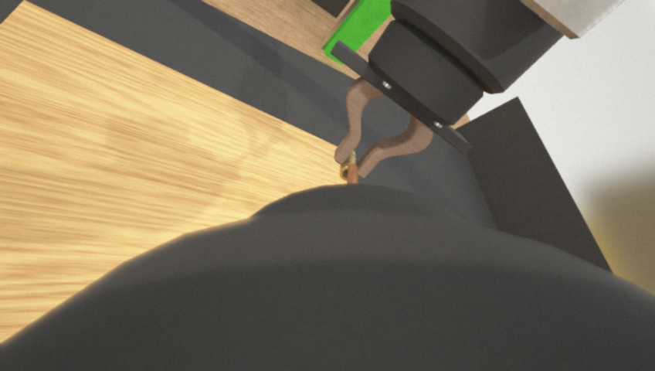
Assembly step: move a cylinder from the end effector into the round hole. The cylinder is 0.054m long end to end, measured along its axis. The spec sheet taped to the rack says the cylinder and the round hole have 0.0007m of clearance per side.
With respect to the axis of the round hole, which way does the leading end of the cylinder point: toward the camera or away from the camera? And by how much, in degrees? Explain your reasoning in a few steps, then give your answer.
If it were straight, the cylinder would be seen about 29° from end-on
It's seen about 24° from end-on
Its tail end leans 29 - 24 = 5° toward the camera, so its leading end points away from the camera
Final answer: Away, 5°

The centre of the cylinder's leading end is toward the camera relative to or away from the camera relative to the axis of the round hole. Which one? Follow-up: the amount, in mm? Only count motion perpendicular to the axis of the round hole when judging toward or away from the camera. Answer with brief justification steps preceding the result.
Leading end at (352, 167), round hole at (347, 174)
Gap along the axis ≈ 7.5 mm
Pushed straight in, it lands at (352, 161)
Its miss has a component of 12.7 px toward the camera
Scale that way ≈ 1.37 px/mm
Offset = 12.7 / 1.37 = 9.3 mm
Final answer: Toward, 9.3 mm
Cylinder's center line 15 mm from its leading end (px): (352, 178)
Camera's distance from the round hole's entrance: 15.8 cm
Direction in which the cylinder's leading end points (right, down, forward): [0.09, -0.48, 0.87]
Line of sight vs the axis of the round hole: 31°
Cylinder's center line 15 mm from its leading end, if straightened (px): (352, 180)
